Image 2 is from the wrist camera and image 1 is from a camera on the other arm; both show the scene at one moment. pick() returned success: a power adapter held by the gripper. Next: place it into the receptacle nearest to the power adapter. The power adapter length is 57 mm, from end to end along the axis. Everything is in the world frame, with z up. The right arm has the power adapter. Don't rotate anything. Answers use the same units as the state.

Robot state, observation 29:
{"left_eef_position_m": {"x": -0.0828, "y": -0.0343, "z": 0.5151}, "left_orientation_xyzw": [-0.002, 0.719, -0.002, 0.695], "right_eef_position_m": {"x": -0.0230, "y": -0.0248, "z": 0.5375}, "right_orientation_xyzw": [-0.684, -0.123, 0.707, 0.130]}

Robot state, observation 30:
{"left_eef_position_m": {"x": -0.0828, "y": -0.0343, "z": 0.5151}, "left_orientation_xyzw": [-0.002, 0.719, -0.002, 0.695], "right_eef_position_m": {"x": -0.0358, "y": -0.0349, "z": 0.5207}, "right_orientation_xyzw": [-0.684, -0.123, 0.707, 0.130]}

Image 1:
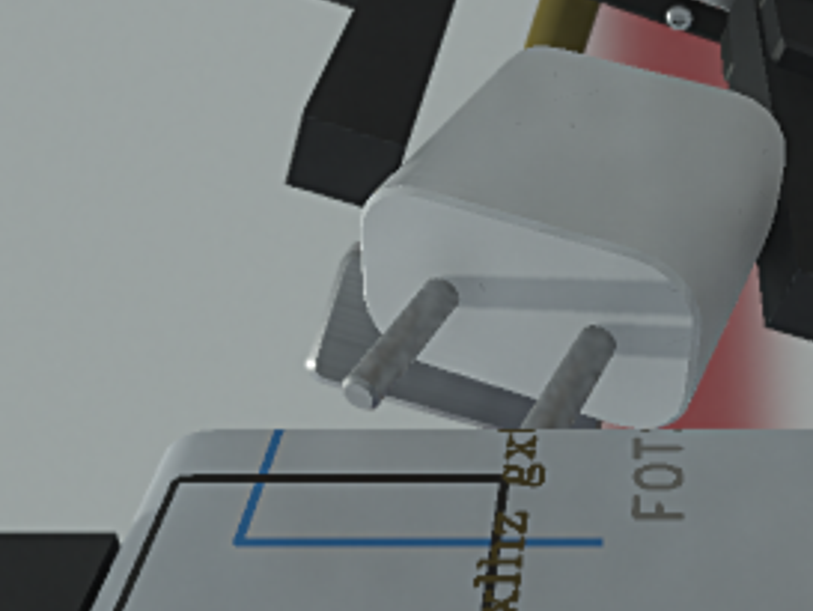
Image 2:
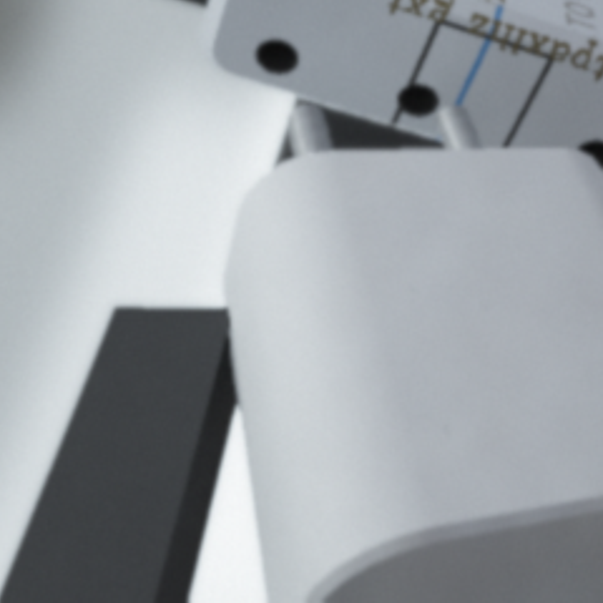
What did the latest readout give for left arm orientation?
[-0.002, 0.719, -0.002, 0.695]
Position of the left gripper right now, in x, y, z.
{"x": -0.0828, "y": -0.0343, "z": 0.5151}
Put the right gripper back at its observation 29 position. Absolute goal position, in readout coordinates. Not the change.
{"x": -0.0230, "y": -0.0248, "z": 0.5375}
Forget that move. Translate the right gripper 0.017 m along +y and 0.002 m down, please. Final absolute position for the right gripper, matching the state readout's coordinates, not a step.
{"x": -0.0358, "y": -0.0179, "z": 0.5187}
